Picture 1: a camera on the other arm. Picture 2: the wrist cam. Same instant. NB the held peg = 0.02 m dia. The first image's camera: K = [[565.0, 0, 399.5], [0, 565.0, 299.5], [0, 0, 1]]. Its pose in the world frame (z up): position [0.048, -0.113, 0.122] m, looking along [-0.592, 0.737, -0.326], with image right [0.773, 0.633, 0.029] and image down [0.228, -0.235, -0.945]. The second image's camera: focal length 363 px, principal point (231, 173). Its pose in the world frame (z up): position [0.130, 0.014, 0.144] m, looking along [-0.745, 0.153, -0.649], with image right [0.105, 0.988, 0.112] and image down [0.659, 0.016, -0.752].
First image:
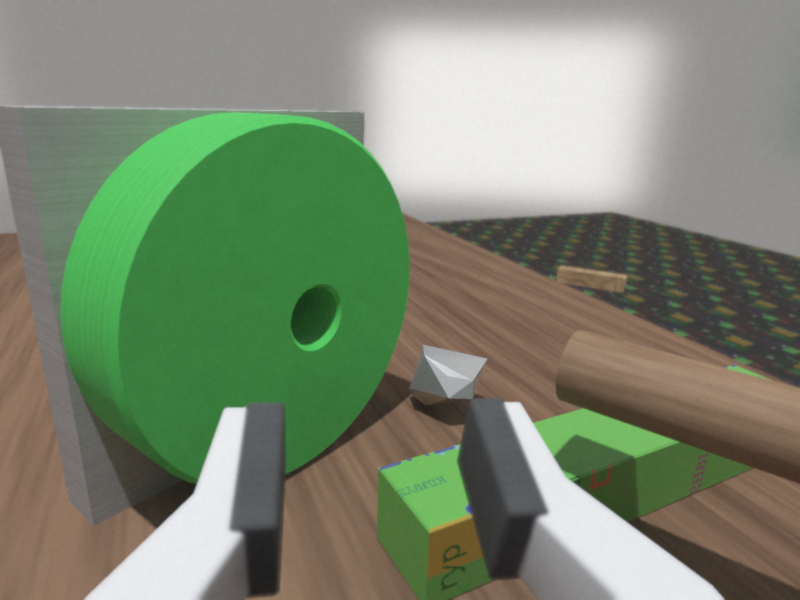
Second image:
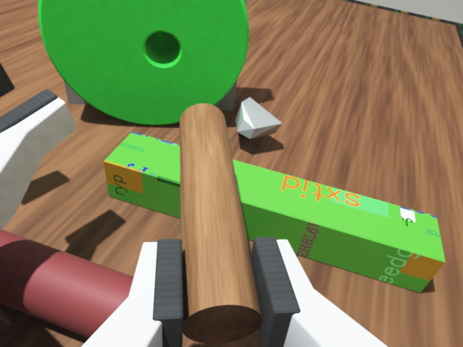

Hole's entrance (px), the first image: (317, 317)
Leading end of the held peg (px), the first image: (571, 365)
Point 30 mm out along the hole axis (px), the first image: (387, 342)
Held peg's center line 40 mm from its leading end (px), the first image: (738, 416)
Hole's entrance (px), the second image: (162, 49)
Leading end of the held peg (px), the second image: (202, 123)
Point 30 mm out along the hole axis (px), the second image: (160, 72)
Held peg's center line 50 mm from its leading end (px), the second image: (210, 207)
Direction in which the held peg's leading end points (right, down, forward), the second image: [-0.11, -0.66, 0.74]
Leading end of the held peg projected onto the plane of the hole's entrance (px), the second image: (195, 49)
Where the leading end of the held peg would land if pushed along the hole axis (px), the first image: (357, 299)
